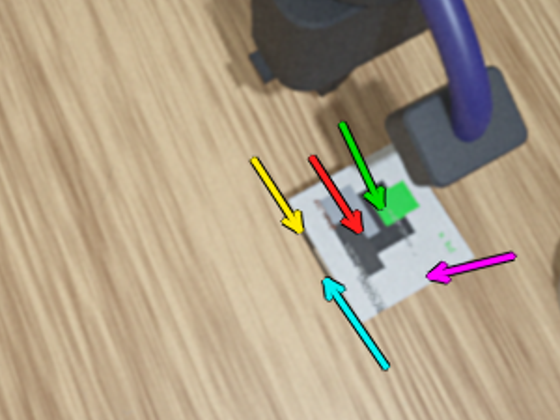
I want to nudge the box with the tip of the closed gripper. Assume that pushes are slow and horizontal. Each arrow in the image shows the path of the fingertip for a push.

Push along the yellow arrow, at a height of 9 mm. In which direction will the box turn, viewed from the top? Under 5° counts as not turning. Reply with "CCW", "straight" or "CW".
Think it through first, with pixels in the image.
The push goes from (254, 160) to (299, 229).
In the image, it goes mostly down.
The center of mass is at (376, 232).
The push's line passes left of the center of mass.
Pushing down, left of the center of mass, turns it counterclockwise.
Answer: CCW
